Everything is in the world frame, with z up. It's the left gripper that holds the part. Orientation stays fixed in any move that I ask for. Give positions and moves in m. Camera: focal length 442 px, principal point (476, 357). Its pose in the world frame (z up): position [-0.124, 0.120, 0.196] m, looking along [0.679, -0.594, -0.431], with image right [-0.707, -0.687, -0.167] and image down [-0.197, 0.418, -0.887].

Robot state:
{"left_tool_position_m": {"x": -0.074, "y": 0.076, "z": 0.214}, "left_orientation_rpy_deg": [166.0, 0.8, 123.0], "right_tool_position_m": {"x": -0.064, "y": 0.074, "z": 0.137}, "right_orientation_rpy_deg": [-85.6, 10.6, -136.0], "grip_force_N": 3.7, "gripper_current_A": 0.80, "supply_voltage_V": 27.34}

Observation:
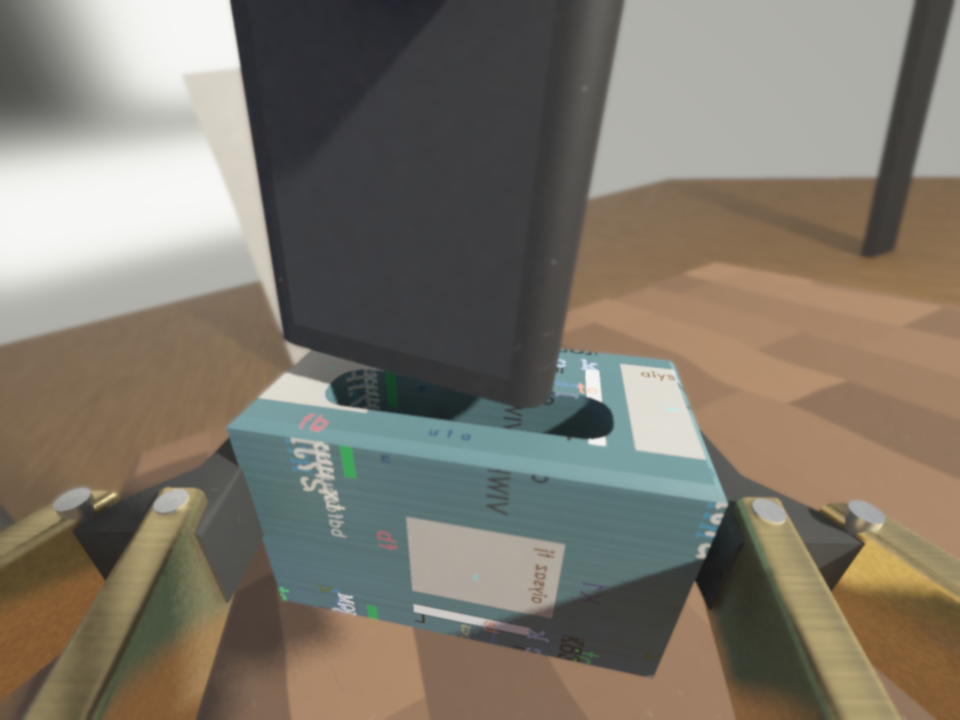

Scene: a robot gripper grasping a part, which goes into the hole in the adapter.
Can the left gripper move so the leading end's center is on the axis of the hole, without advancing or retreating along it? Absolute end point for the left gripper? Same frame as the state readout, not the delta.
{"x": -0.083, "y": 0.071, "z": 0.212}
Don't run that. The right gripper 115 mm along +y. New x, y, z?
{"x": -0.064, "y": 0.189, "z": 0.137}
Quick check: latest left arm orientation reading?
[166.0, 0.8, 123.0]
